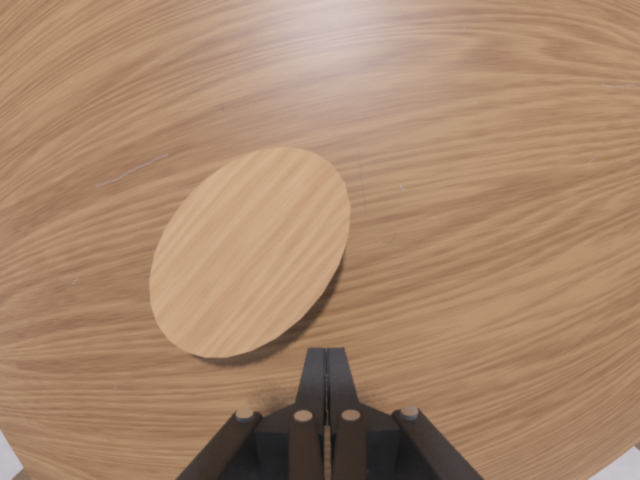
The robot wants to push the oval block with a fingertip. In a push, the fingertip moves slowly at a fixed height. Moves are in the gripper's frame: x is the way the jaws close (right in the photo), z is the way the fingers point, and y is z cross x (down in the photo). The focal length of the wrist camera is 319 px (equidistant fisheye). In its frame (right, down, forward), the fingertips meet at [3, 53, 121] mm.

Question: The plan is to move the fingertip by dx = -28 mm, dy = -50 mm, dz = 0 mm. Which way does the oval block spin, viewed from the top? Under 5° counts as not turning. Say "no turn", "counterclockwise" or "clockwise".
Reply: no turn
